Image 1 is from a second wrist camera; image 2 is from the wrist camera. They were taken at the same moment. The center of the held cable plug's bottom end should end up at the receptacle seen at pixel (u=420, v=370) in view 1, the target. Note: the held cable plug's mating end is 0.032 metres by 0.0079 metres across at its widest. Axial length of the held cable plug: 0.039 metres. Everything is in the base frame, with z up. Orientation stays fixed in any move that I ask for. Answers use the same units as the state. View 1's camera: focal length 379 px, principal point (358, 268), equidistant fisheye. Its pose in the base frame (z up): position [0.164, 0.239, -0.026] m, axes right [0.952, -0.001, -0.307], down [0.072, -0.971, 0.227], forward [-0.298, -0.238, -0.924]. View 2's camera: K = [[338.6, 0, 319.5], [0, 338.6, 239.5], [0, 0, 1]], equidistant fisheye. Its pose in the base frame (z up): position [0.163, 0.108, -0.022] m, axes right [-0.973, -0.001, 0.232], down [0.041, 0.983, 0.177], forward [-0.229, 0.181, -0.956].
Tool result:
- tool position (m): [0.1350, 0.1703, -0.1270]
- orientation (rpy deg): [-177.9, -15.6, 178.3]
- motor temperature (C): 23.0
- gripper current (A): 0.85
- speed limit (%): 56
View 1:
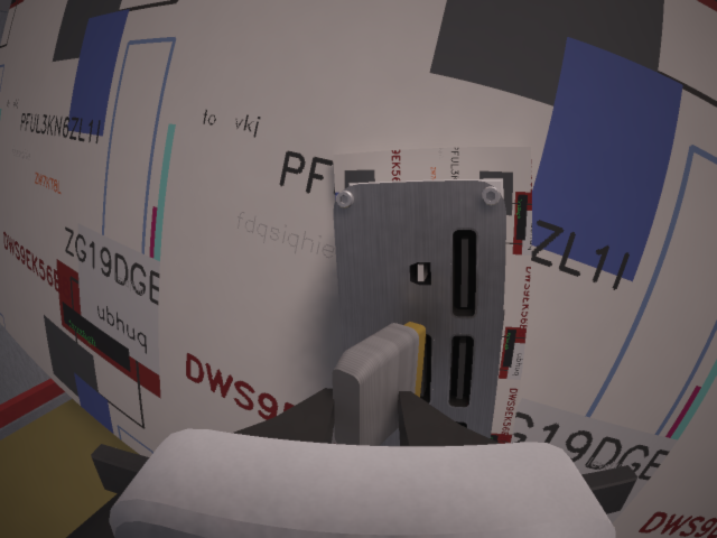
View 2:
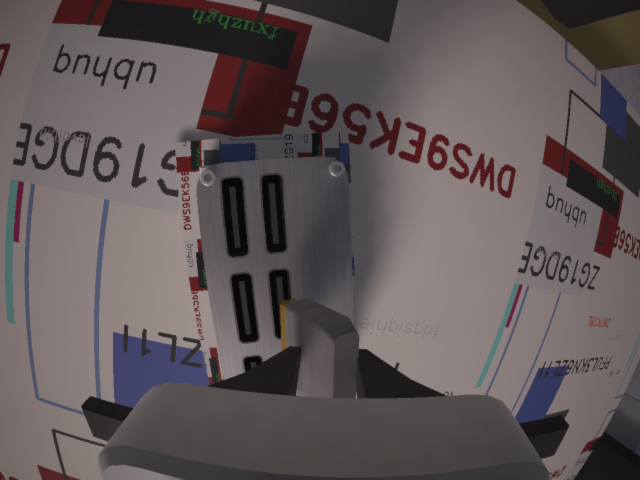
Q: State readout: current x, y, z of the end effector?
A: [0.1350, 0.1703, -0.1270]
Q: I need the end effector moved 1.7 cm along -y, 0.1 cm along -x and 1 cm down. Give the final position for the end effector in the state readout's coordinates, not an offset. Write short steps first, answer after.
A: Now at [0.1350, 0.1703, -0.1270]
Move by [-0.0010, -0.0170, -0.0100]
x: 0.1350 - 0.0010 = 0.1340
y: 0.1703 - 0.0170 = 0.1533
z: -0.1270 - 0.0100 = -0.1370
Answer: [0.1340, 0.1533, -0.1370]
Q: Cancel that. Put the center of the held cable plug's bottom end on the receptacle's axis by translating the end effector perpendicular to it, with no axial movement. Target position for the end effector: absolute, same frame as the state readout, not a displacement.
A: [0.1363, 0.1607, -0.1270]
